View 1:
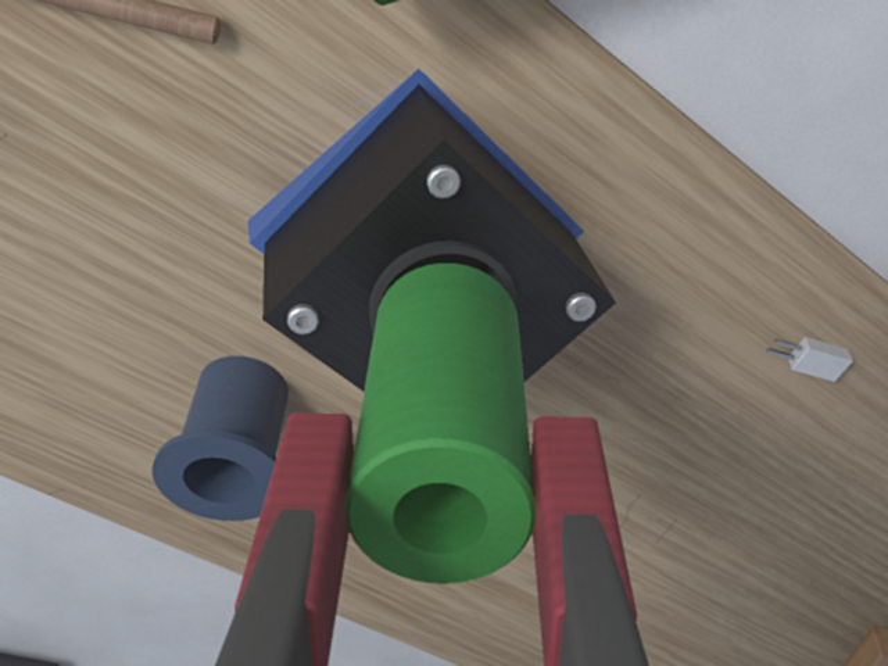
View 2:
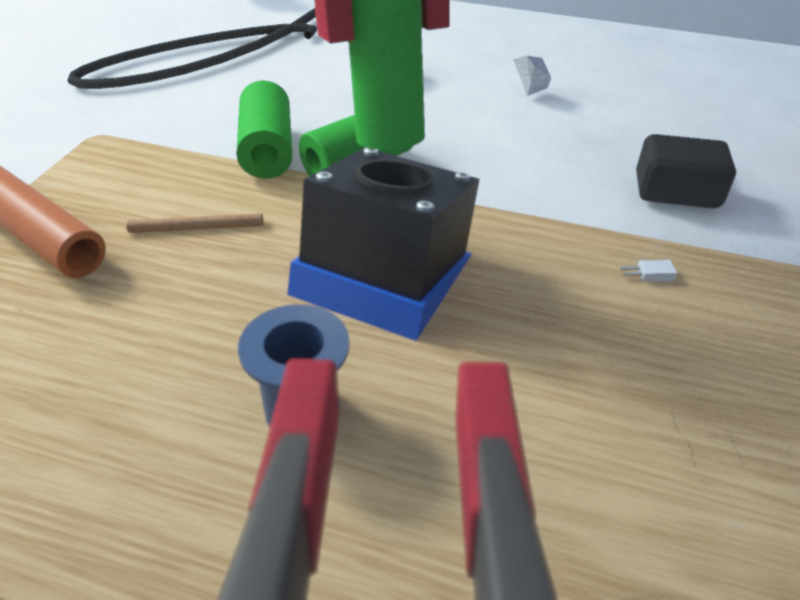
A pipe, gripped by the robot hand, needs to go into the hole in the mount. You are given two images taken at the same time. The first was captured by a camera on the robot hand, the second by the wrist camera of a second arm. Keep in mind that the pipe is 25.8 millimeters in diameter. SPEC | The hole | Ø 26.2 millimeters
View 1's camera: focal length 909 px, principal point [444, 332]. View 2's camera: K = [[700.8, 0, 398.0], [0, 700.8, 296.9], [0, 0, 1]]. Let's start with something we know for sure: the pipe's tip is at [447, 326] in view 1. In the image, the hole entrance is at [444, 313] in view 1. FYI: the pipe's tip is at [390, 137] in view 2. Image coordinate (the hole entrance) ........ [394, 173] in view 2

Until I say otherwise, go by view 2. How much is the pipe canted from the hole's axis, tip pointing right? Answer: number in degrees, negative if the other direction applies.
9.9

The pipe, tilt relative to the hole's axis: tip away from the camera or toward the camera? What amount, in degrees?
away, 2.8°

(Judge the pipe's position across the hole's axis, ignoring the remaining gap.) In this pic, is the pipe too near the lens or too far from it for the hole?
Too far

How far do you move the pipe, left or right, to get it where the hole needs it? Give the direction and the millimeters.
3.2 mm right

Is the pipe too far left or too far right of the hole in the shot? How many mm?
Left, 3.2 mm

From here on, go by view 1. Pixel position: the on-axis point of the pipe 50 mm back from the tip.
[440, 514]

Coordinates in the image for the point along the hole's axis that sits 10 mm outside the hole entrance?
[453, 340]

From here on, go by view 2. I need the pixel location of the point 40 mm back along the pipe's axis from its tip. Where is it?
[384, 25]

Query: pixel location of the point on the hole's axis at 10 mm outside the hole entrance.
[398, 147]

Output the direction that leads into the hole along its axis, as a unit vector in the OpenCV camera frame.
[-0.12, 0.86, 0.50]

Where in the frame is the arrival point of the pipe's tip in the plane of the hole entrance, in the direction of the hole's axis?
[387, 168]

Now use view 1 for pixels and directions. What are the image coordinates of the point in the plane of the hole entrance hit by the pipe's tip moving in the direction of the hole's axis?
[437, 293]

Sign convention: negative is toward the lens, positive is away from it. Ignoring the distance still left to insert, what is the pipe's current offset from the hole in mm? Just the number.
-4.8

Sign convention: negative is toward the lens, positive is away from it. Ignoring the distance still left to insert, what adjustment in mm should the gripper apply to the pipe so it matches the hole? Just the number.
4.8
